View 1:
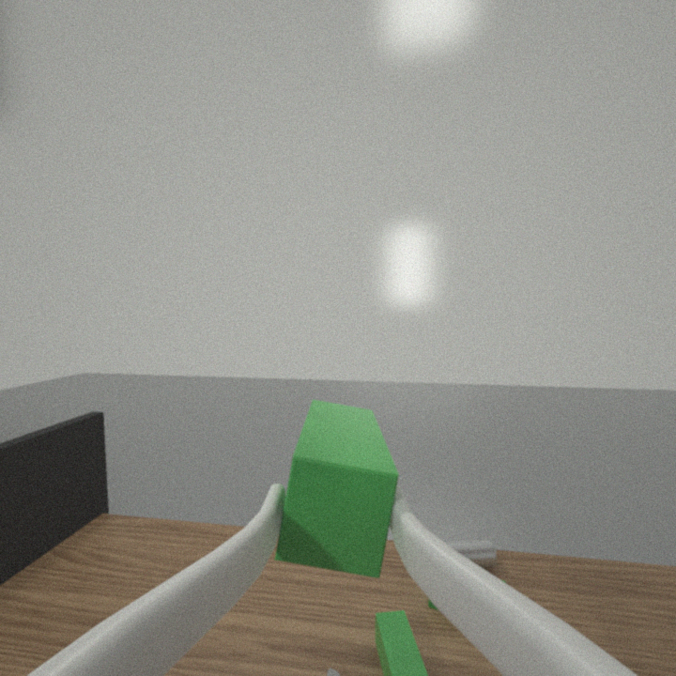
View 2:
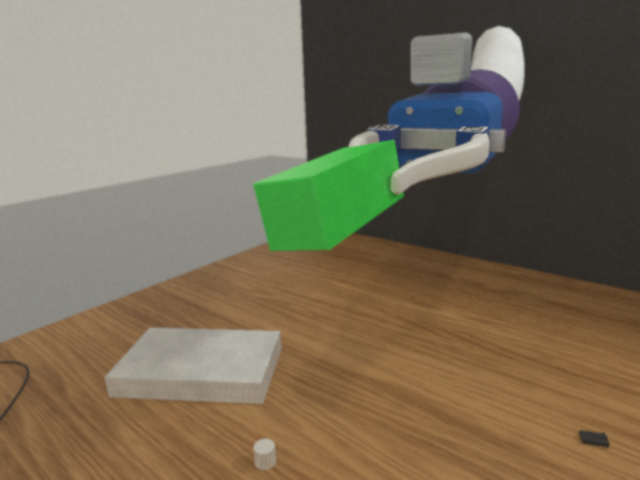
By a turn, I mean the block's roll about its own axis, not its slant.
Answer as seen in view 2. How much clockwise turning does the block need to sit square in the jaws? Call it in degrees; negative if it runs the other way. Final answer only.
+10
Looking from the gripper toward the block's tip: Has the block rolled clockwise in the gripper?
yes
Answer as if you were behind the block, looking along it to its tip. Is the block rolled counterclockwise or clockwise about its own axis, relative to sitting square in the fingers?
clockwise
